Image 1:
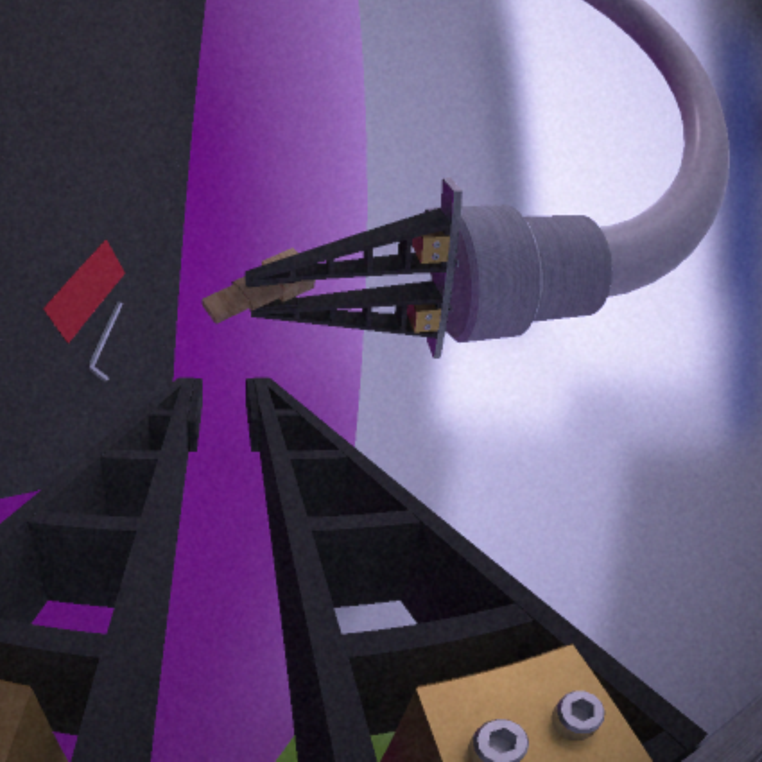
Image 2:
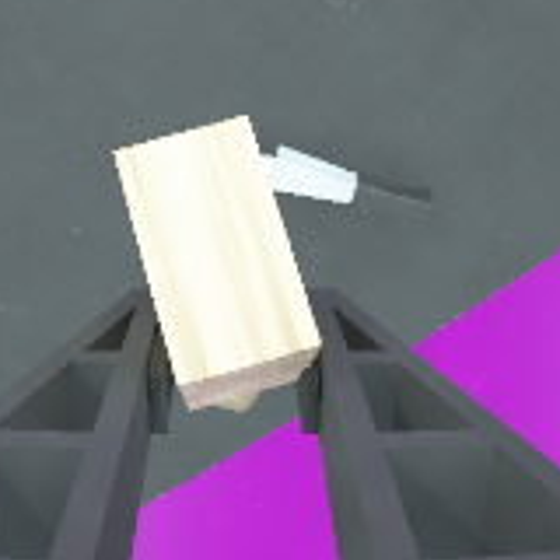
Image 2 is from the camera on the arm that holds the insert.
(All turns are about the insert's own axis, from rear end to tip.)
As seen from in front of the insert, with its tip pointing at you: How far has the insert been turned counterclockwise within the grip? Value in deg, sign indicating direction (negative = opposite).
-16

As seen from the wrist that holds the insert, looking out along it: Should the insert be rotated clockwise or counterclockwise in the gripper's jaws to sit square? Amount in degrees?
Clockwise, 16°

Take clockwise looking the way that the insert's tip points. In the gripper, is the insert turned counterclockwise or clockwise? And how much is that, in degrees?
Counterclockwise, 16°
